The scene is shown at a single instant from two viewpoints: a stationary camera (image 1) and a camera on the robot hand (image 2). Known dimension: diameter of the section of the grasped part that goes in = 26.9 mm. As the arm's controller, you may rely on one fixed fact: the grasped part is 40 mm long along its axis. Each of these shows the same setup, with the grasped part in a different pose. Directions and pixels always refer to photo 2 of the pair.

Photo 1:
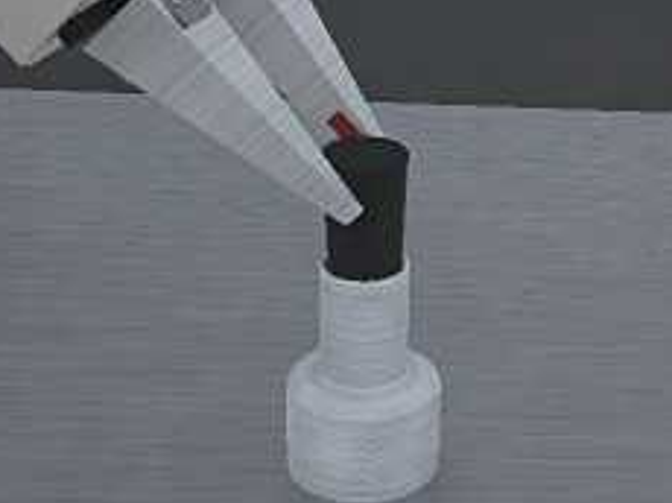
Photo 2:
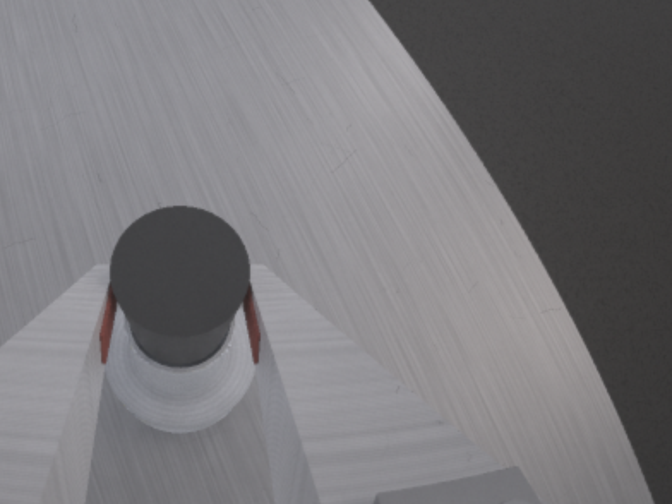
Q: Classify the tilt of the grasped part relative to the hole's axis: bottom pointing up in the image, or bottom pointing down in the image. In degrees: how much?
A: 0.0 deg

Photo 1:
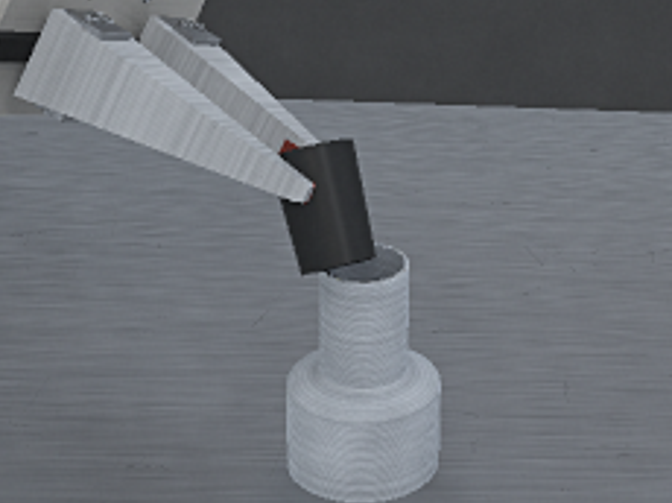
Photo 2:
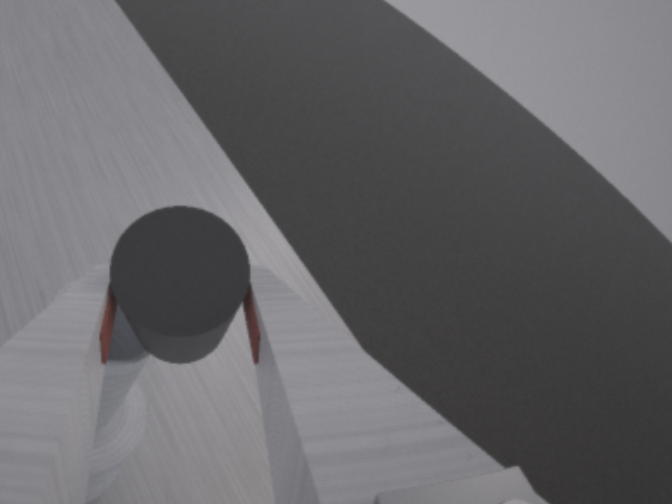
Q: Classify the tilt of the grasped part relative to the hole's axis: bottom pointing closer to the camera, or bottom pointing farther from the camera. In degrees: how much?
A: 31.2 deg farther
